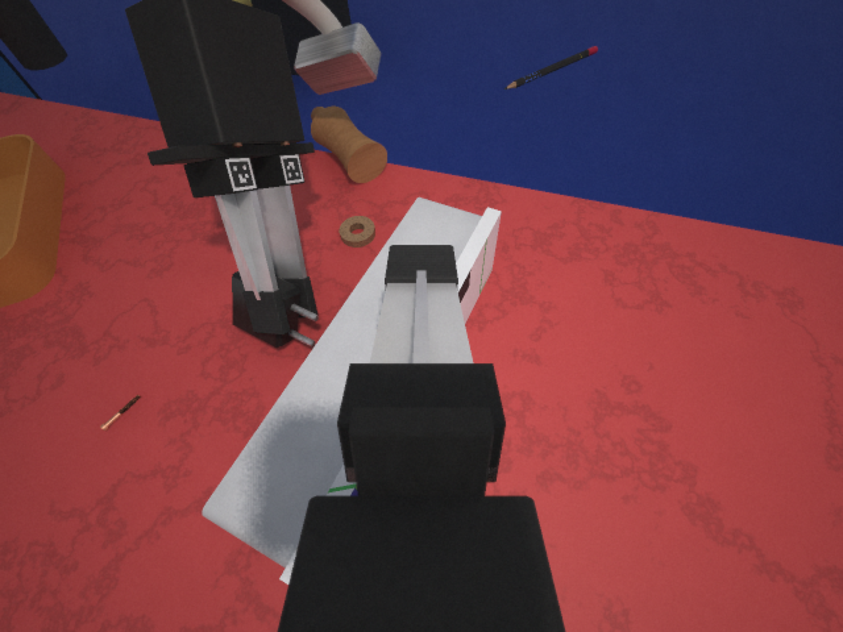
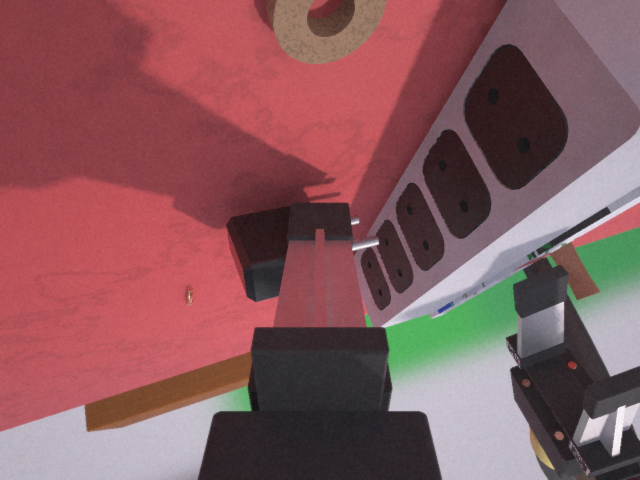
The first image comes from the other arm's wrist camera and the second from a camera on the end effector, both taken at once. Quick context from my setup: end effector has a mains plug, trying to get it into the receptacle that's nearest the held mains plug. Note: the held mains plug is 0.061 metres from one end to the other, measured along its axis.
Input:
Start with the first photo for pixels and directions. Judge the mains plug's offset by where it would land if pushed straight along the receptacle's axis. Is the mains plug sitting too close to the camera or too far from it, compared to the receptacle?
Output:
Too far

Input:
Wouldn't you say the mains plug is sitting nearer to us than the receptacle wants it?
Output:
No

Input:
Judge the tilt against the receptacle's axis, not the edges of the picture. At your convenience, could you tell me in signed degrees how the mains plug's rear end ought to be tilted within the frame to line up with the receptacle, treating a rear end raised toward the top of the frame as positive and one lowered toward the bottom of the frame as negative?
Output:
-3°

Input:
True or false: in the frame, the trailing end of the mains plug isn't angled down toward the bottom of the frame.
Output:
True

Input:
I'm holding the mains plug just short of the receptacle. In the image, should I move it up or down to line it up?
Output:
up
